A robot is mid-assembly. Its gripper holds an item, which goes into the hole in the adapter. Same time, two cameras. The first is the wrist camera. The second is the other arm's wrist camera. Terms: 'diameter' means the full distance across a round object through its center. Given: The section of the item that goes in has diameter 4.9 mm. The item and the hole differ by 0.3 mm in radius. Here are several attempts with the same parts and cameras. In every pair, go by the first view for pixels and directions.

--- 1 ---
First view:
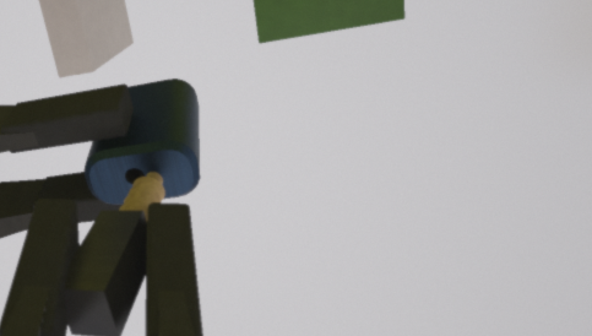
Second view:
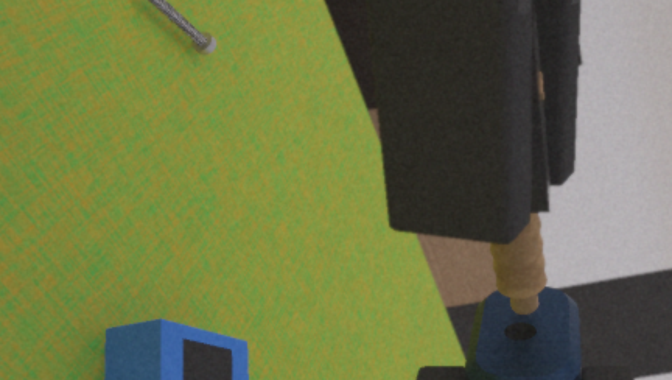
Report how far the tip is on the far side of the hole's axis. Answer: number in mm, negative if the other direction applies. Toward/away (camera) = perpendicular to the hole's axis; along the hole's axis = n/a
-1
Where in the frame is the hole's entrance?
(134, 176)
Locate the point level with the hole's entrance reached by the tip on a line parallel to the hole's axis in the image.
(154, 175)

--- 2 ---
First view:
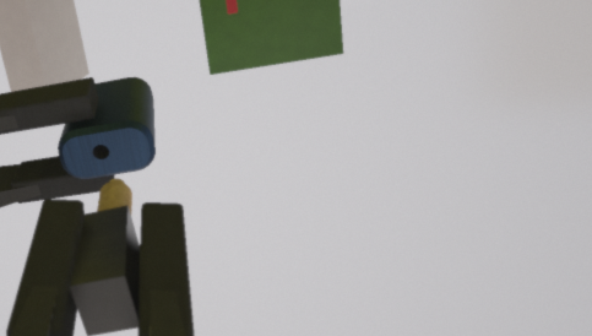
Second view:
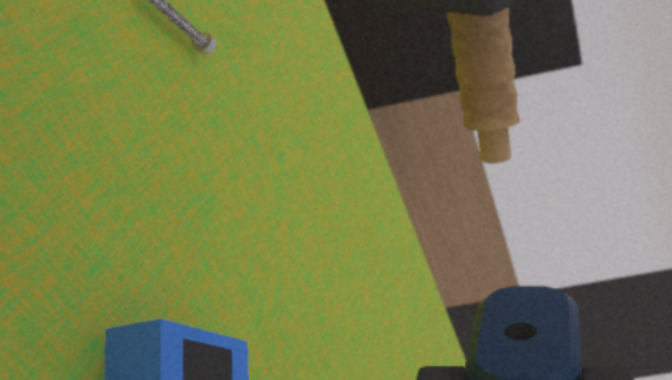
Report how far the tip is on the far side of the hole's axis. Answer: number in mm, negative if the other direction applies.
-6
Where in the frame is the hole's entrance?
(101, 152)
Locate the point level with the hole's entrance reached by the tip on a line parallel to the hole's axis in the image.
(121, 139)
